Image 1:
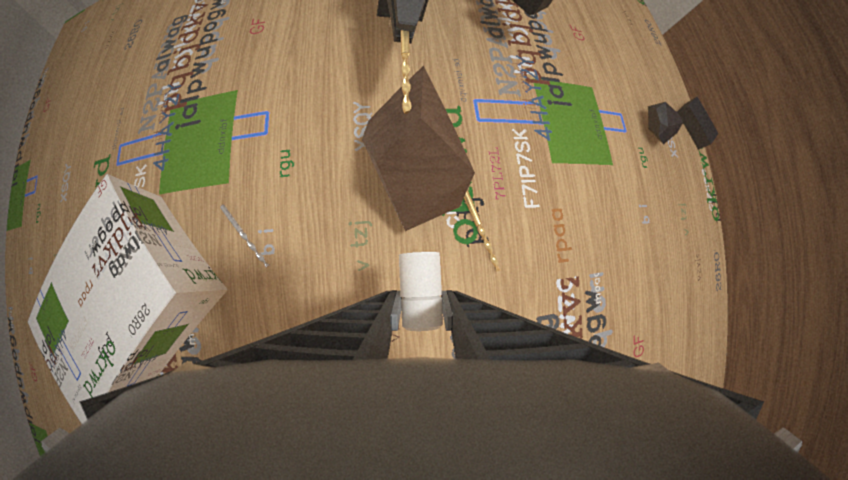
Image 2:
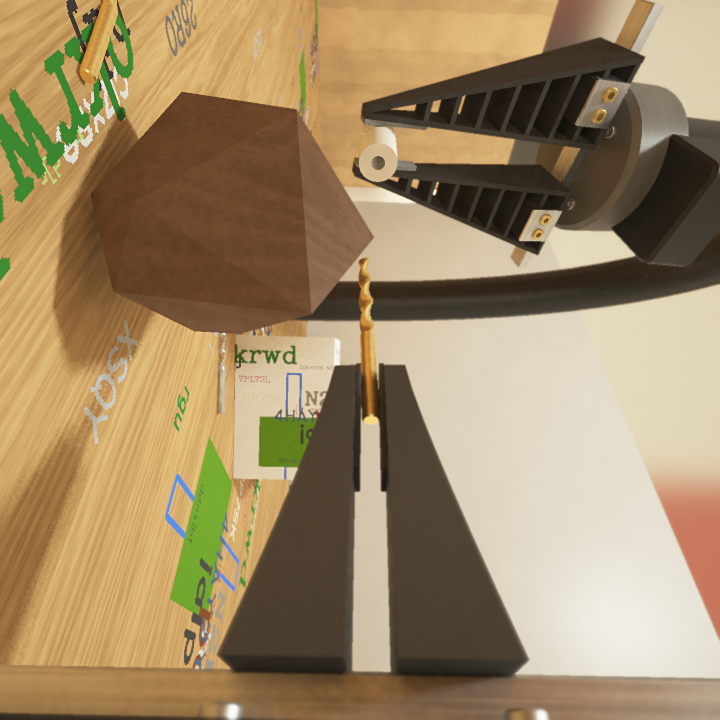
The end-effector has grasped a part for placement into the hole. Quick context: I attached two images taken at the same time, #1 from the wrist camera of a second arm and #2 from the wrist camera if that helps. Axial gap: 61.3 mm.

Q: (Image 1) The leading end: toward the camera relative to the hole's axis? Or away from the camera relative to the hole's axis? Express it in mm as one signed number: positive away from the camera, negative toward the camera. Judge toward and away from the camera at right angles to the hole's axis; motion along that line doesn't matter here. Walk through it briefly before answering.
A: Image 1: leading end at (407, 112), hole at (419, 253)
Image 2: leading end at (364, 260), hole at (378, 163)
Let g be the gap along the axis, d the offset away from image 1's camera, and s the offset to the right in image 1
s ≈ -2.3 mm
In image 1 it looks 60.7 mm out along the axis: 1.0 g - 0.07 d = 60.7
In image 2 it looks -5.2 mm across the axis (right is positive): -0.98 d + 0.22 s = -5.2
Solving: g = 61.0 mm, d = 4.8 mm
So: 4.8
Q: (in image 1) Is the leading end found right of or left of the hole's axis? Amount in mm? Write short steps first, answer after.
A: Leading end at (407, 112), hole at (419, 253)
Gap along the axis ≈ 61.3 mm
Pushed straight in, it lands at (413, 255)
Its miss has a component of 6.0 px left
Scale that way ≈ 2.64 px/mm
Offset = 6.0 / 2.64 = 2.3 mm
So: Left, 2.3 mm
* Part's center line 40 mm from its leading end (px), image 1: (405, 42)
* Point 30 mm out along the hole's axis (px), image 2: (379, 202)
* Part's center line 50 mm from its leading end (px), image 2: (369, 391)
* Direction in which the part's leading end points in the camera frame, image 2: [-0.01, -0.76, 0.65]
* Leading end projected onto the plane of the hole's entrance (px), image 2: (365, 166)
